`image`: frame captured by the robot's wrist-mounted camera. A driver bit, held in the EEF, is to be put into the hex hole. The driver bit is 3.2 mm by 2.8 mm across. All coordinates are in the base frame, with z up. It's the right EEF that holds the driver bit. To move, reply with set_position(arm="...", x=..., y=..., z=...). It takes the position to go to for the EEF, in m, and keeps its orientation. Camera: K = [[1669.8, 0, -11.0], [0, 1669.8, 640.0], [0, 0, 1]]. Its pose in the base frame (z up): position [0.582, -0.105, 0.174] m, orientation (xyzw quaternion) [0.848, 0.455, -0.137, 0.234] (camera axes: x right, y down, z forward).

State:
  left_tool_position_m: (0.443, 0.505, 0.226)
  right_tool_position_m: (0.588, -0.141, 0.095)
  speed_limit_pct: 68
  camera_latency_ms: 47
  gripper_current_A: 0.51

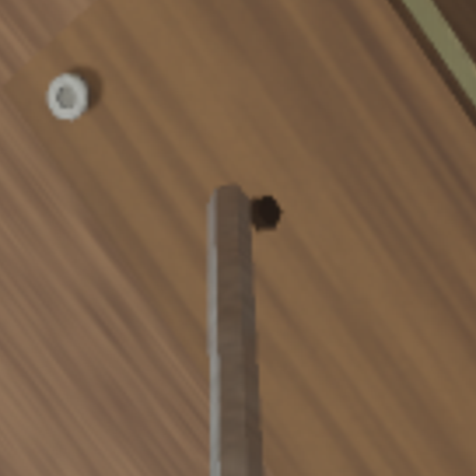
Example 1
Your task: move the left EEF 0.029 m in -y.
set_position(arm="left", x=0.443, y=0.476, z=0.226)
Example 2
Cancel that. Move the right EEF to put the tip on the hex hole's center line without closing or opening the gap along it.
set_position(arm="right", x=0.588, y=-0.150, z=0.095)
